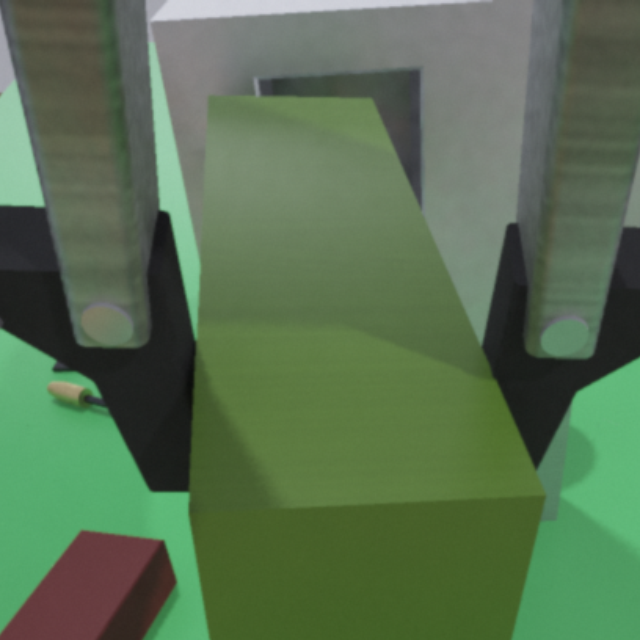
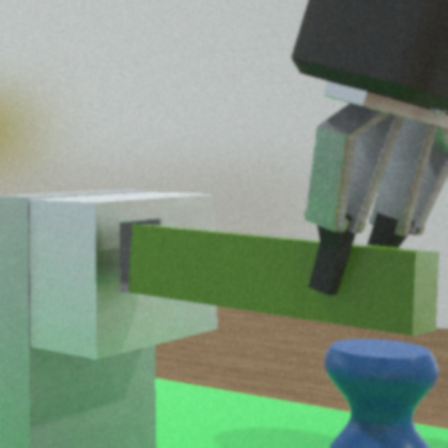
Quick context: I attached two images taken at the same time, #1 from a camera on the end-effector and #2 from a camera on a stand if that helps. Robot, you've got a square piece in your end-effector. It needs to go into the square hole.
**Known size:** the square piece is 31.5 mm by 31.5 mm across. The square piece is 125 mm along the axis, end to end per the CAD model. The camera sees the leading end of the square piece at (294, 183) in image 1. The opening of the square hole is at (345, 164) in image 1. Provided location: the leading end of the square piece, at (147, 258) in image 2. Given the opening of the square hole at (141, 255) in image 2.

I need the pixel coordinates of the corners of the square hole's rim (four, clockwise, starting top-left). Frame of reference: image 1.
(257, 80), (420, 70), (422, 238), (279, 247)
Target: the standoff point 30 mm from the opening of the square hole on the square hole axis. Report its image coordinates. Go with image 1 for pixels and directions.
(347, 213)
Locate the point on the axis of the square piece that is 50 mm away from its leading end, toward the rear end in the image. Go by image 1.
(312, 292)
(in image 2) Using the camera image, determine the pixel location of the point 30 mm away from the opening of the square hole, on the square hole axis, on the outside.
(193, 259)
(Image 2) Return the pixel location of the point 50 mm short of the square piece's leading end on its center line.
(246, 270)
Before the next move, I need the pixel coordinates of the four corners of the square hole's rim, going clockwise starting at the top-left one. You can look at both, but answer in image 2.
(120, 223), (160, 219), (161, 285), (121, 292)
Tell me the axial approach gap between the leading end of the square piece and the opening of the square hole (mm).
11.5 mm
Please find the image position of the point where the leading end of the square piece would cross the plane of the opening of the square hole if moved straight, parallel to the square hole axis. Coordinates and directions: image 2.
(128, 256)
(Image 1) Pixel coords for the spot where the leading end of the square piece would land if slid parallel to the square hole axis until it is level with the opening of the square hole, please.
(295, 166)
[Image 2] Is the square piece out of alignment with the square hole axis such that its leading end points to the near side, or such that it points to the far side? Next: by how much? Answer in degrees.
Near side, 5 degrees
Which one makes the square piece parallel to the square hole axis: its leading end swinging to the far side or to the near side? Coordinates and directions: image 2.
Far side
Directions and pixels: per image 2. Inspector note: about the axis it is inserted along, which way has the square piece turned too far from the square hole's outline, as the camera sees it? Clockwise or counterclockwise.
clockwise
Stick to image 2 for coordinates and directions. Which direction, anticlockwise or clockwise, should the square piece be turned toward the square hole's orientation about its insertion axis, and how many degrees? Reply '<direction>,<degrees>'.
anticlockwise,5
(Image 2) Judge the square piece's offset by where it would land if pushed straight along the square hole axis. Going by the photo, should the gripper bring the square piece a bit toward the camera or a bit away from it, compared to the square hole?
A bit away from the camera, 10.8 mm.
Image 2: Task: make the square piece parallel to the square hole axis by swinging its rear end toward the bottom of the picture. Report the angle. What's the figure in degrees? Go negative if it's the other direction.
-1
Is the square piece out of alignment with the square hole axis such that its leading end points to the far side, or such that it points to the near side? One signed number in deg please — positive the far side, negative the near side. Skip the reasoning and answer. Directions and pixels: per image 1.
-1
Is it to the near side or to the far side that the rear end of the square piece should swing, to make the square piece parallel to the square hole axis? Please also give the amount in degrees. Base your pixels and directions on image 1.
Near side, 1 degree
